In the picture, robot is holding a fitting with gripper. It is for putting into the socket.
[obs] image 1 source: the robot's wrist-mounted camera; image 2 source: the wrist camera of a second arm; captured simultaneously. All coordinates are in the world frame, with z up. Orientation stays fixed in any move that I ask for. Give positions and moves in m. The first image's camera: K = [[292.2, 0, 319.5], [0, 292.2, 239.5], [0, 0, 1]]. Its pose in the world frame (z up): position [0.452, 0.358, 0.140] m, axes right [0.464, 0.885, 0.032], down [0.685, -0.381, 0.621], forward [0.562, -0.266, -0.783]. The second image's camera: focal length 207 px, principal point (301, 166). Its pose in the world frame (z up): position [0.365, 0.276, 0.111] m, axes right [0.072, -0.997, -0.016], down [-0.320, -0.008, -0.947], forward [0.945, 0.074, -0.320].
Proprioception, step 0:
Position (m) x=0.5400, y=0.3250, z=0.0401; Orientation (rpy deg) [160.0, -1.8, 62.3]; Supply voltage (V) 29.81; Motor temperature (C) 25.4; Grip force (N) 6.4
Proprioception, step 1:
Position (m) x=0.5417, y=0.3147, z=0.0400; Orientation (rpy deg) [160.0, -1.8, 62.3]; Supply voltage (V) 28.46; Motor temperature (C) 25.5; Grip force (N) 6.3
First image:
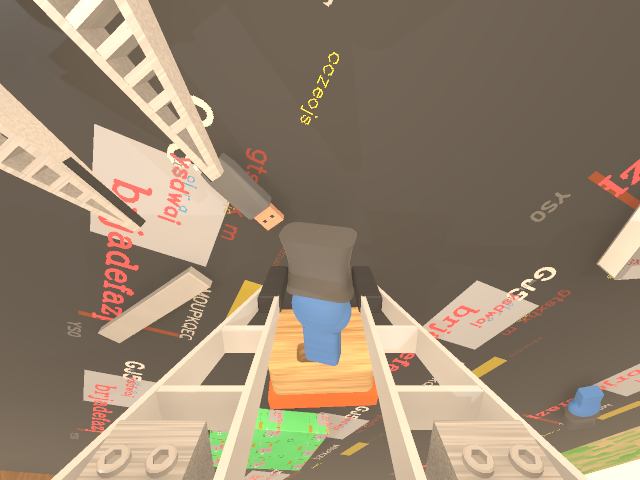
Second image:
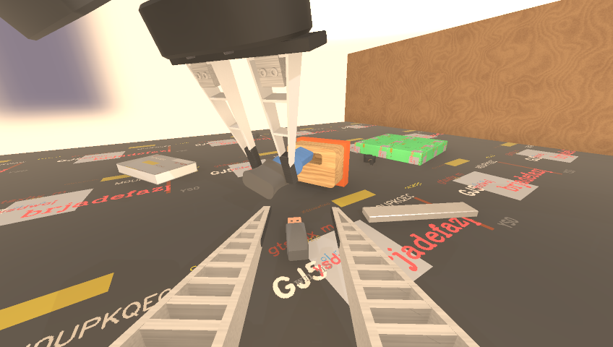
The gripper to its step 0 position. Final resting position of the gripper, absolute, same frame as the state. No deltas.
x=0.5400, y=0.3250, z=0.0401
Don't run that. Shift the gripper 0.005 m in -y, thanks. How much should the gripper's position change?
x=0.0000, y=-0.0050, z=0.0000
